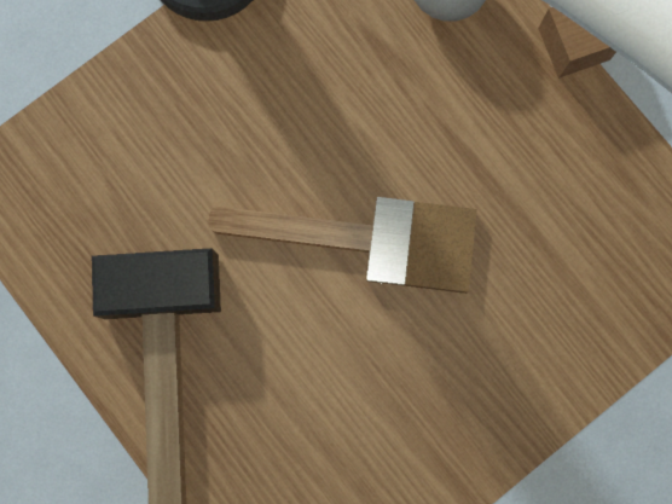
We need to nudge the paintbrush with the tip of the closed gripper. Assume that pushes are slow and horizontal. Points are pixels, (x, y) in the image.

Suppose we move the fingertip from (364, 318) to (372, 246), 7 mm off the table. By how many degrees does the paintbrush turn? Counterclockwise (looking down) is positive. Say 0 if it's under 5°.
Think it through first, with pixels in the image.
In the image, it goes mostly up.
The center of mass is at (374, 239).
The push's line passes through the center of mass.
Pushing up, through the center of mass, slides it with almost no turn.
Answer: 0
